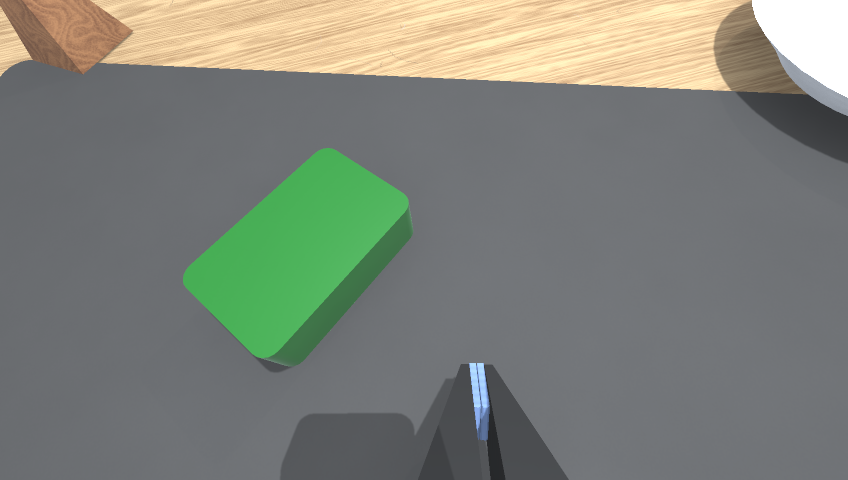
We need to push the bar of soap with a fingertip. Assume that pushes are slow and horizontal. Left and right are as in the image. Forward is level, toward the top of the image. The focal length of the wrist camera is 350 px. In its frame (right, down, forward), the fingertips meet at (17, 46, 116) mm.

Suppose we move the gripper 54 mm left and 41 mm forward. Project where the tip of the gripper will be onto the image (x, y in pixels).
(328, 266)

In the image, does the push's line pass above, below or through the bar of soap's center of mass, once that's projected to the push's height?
Through it

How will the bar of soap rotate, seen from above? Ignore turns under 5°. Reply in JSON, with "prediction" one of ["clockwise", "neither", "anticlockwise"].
{"prediction": "neither"}
